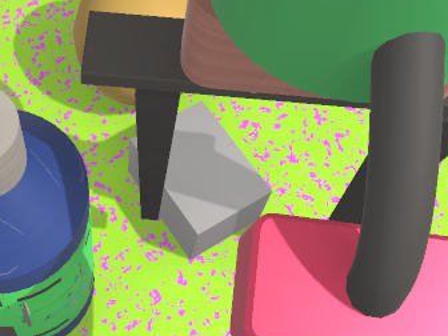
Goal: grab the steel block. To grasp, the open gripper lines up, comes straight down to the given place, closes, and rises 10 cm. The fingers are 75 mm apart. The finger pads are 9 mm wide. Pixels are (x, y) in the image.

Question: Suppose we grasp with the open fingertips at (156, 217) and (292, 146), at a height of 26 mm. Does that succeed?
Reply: Yes
